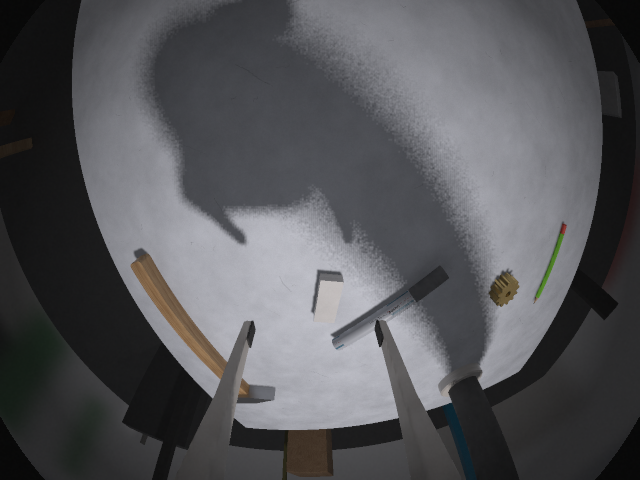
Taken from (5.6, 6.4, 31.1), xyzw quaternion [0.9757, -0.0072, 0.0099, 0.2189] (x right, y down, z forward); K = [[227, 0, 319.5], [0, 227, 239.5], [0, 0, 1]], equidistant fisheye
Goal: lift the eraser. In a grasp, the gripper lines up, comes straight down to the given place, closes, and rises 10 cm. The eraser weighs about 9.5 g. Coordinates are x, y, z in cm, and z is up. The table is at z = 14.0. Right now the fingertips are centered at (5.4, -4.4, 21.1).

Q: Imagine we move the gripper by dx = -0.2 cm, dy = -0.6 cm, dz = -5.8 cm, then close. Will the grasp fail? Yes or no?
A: Yes

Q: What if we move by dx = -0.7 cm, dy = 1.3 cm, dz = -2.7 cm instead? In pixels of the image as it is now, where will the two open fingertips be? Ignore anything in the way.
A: (249, 284) and (359, 284)

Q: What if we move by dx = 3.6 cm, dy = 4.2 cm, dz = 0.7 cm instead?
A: (307, 278) and (446, 273)

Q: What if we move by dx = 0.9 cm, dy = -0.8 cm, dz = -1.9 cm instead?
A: (273, 313) and (380, 312)
